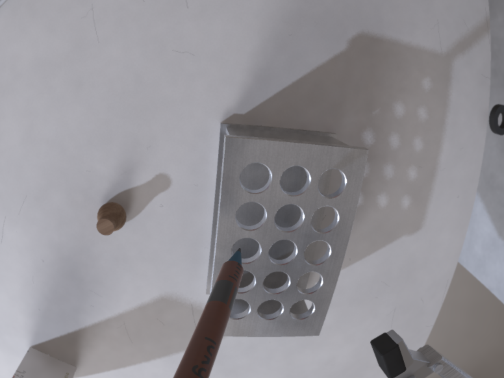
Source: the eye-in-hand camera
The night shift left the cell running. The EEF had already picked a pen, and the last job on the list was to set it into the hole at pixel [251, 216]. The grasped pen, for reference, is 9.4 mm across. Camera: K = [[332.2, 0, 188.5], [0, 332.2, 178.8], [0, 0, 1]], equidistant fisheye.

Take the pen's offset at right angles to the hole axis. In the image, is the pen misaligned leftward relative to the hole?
Yes
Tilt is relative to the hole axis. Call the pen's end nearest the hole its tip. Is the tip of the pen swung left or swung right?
It's swung right.
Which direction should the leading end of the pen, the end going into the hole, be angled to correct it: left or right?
left
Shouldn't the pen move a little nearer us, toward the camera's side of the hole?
Yes
